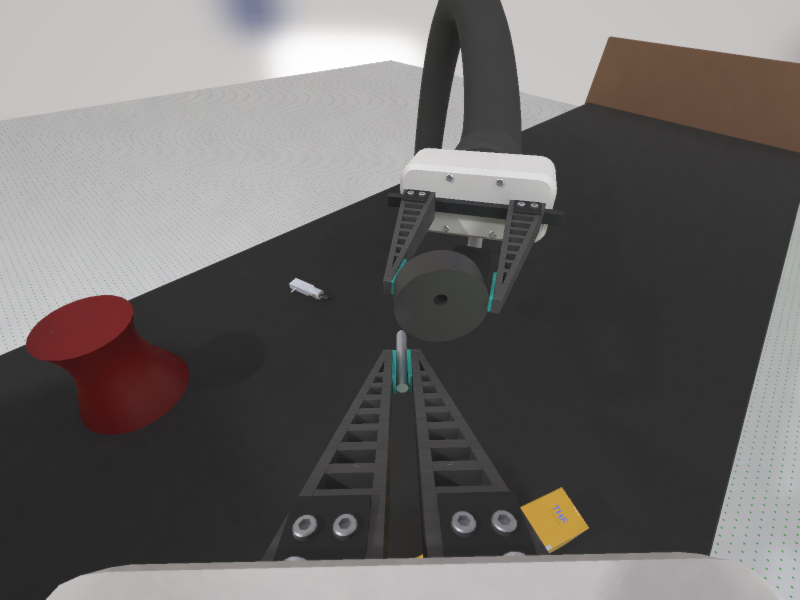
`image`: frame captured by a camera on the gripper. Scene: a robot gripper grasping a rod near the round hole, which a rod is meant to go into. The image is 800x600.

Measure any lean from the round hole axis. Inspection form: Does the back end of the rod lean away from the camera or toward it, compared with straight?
The back end leans 9° toward the camera.
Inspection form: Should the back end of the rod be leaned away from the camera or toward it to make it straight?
The back end should be leaned 9° away from the camera.
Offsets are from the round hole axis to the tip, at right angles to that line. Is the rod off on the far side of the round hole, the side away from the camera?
Yes
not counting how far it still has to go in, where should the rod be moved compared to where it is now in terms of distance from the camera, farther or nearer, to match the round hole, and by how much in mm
nearer, 16.9 mm
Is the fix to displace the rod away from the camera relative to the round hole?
No
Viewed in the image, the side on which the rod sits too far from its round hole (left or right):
Left
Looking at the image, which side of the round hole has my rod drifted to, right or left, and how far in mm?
Left, 21.0 mm
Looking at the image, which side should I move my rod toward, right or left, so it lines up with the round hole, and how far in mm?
Right, 21.0 mm
